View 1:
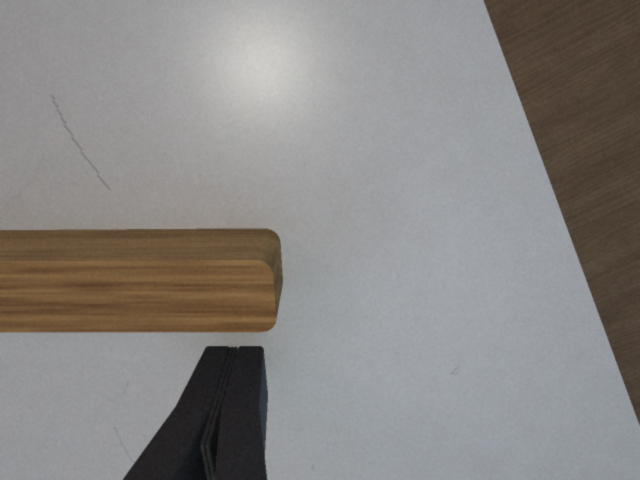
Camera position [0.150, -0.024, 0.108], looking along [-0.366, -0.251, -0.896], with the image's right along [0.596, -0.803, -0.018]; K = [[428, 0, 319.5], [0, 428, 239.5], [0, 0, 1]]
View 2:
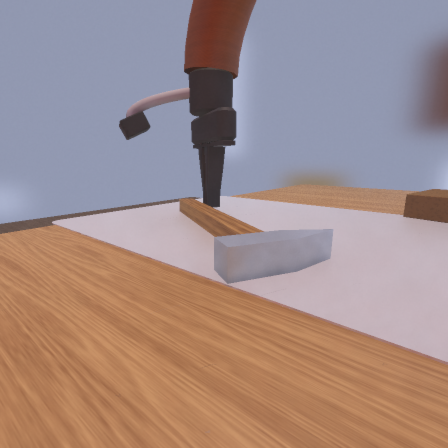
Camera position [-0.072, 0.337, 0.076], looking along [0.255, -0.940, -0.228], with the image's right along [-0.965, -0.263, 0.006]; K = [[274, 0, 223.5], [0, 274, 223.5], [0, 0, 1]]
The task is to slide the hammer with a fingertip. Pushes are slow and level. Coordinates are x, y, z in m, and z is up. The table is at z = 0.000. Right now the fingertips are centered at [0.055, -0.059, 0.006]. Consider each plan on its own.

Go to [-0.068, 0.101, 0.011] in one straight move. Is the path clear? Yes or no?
Yes

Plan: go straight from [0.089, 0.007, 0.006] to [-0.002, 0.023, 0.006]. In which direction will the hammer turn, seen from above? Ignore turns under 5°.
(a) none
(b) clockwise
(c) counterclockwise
b

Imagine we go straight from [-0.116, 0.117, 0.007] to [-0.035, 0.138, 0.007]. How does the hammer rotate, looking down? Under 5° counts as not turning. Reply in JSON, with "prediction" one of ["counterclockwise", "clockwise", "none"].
{"prediction": "counterclockwise"}

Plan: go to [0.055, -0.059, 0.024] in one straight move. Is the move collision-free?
Yes.

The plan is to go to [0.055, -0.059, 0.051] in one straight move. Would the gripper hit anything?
No

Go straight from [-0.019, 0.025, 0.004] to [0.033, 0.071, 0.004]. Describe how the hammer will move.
It slides, and turns counterclockwise by about 25° (seen from above).

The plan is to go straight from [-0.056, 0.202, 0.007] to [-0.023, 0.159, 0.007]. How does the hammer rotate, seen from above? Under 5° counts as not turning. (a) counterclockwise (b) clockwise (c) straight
b

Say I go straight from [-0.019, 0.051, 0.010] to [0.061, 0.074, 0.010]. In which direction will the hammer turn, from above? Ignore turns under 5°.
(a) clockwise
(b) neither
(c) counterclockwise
c

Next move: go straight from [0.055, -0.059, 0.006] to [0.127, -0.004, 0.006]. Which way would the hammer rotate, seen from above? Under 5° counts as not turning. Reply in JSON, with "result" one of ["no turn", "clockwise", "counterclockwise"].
{"result": "counterclockwise"}

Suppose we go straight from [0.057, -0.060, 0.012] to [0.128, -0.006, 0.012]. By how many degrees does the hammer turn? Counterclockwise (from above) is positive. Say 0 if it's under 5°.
19
